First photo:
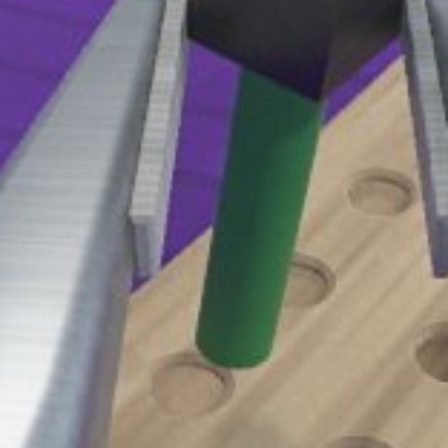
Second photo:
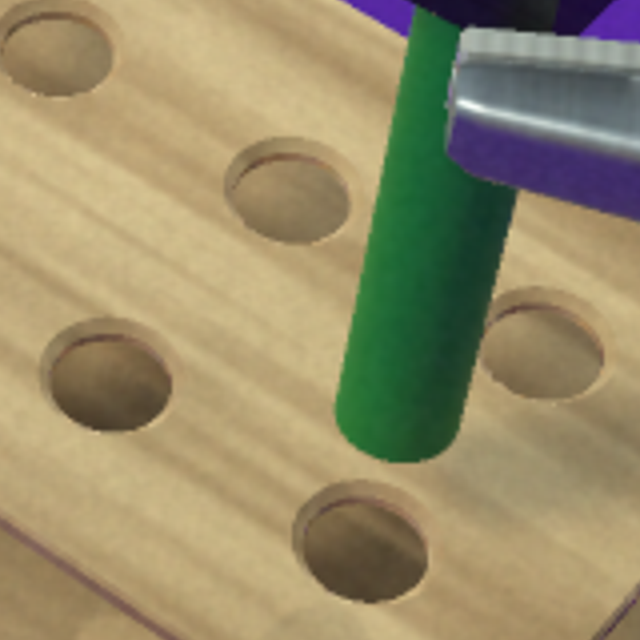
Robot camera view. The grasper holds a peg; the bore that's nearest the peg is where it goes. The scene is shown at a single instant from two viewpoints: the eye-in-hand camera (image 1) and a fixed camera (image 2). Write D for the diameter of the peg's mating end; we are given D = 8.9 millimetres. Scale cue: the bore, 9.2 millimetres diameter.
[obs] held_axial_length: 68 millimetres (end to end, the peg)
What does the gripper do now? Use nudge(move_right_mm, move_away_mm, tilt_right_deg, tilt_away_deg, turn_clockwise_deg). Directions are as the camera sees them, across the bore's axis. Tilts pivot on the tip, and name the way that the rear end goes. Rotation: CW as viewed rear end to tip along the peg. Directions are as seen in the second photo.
nudge(0.0, -5.0, 0, -5, 0)
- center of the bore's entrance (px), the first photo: (188, 384)
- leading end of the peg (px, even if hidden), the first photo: (232, 347)
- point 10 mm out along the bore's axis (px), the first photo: (190, 326)
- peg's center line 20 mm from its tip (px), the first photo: (257, 220)
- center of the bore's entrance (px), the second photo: (367, 542)
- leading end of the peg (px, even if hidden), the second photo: (394, 424)
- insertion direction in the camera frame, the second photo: [-0.01, 0.55, 0.84]
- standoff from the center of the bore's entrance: 7.8 mm
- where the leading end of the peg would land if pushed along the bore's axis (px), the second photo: (380, 487)
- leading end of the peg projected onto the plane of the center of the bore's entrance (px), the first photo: (230, 391)
